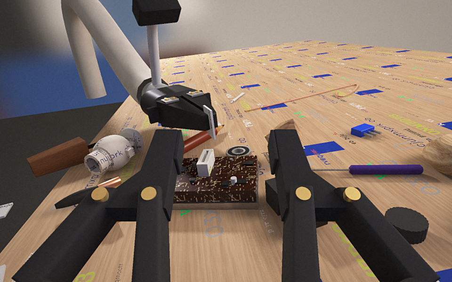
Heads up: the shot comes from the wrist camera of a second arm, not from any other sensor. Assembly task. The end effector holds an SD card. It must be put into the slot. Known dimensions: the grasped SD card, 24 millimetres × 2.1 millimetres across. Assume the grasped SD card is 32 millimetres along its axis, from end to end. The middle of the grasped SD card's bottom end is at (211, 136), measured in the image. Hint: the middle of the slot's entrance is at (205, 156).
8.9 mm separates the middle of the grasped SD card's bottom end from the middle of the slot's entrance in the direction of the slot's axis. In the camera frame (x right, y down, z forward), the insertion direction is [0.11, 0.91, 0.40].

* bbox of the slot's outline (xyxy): [201, 150, 208, 162]
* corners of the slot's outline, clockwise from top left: (206, 150), (208, 150), (204, 162), (201, 162)
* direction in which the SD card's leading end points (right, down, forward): [0.11, 0.91, 0.40]
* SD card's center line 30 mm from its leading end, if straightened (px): (207, 109)
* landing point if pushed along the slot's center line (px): (212, 143)
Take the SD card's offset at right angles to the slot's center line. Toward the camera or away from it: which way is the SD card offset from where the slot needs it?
Away
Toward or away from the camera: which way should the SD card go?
Toward the camera
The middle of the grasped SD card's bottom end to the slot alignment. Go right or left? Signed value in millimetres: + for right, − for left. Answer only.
-9
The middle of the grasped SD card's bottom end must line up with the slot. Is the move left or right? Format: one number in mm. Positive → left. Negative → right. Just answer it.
+9
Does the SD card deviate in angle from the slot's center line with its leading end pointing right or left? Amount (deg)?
0°
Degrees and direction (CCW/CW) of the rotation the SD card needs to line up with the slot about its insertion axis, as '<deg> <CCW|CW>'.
29 CW
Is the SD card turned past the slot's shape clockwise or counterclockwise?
counterclockwise
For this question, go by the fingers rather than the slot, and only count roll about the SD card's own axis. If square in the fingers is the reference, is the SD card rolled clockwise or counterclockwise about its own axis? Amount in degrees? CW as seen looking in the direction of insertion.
clockwise, 10°
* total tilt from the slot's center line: 0°
